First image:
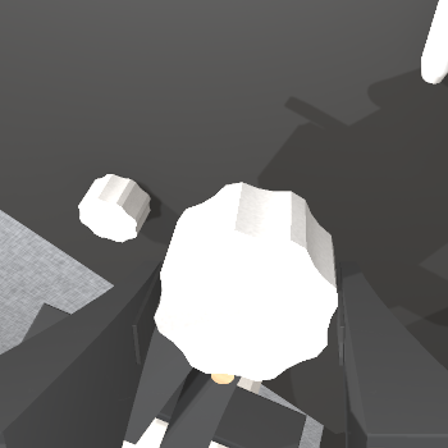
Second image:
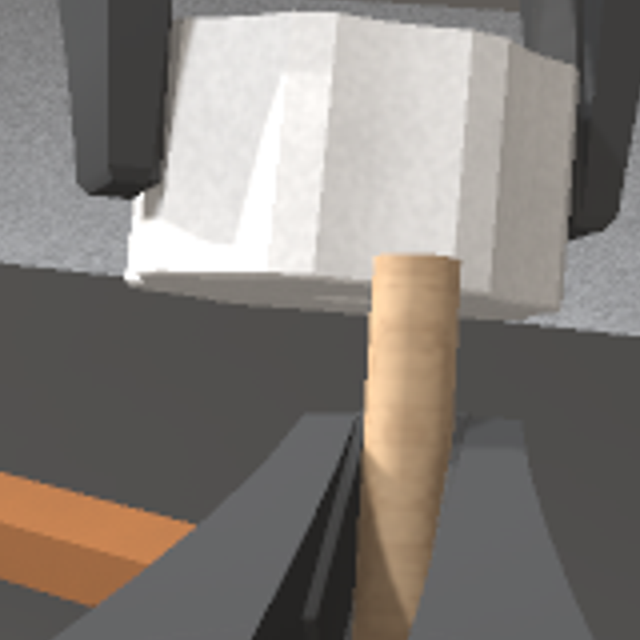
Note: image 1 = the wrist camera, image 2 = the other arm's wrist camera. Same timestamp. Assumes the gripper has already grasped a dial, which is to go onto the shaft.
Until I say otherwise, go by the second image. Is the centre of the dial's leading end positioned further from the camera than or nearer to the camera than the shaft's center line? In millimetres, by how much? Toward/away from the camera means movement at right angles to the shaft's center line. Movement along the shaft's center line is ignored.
Further, 31.0 mm
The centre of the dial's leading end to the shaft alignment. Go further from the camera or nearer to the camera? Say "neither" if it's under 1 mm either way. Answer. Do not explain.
Nearer
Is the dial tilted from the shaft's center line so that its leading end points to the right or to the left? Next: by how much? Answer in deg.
Left, 2°
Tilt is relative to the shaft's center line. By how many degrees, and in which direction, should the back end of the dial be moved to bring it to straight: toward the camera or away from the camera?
2°, away from the camera
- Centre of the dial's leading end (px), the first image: [252, 254]
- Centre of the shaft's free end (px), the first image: [222, 374]
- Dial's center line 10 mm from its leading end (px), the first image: [249, 283]
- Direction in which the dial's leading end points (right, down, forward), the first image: [-0.02, -0.43, 0.90]
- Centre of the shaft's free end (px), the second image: [417, 259]
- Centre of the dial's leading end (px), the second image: [343, 299]
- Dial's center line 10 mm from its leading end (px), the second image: [356, 165]
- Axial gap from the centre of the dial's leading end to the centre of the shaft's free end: 0.9 mm
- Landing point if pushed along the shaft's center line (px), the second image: [343, 311]
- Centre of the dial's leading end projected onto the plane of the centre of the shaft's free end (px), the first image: [252, 252]
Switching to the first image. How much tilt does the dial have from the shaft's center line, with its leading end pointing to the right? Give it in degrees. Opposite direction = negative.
-1
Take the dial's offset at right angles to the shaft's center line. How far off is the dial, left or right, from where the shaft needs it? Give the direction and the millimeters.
1.9 mm right
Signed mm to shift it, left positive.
1.9 mm
